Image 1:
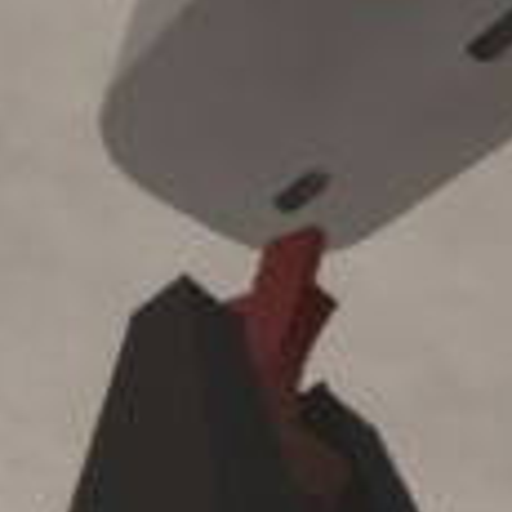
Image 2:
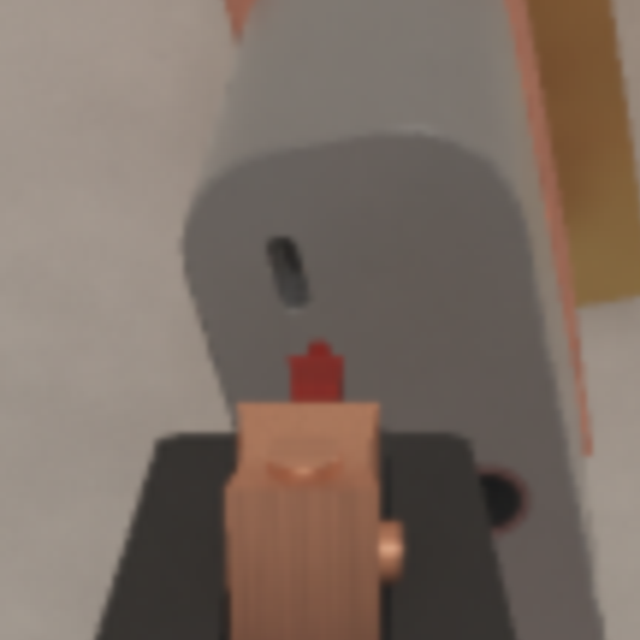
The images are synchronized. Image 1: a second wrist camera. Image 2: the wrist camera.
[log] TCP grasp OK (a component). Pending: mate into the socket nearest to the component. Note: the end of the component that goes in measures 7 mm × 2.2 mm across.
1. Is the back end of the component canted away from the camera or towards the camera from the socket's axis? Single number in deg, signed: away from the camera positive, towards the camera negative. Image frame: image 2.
-5
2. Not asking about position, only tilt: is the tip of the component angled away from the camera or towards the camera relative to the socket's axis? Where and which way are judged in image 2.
Away
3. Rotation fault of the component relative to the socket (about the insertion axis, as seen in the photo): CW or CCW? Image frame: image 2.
CW
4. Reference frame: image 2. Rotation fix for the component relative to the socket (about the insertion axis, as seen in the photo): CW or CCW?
CCW
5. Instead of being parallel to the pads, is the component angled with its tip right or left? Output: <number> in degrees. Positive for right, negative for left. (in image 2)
0
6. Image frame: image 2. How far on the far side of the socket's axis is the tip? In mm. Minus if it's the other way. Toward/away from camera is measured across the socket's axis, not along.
+4
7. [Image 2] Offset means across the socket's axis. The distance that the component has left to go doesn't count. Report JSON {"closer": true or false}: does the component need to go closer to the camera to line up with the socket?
{"closer": true}
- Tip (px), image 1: [296, 239]
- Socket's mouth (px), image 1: [302, 192]
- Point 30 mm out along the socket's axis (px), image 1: [253, 451]
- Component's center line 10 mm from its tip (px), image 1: [270, 327]
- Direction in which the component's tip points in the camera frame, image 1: [0.31, -0.78, 0.55]
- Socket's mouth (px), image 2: [288, 274]
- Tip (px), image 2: [320, 375]
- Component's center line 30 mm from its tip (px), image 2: [307, 560]
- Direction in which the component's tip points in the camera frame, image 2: [0.00, -0.48, 0.88]
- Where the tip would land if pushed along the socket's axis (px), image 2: [327, 316]
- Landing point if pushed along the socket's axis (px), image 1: [312, 156]
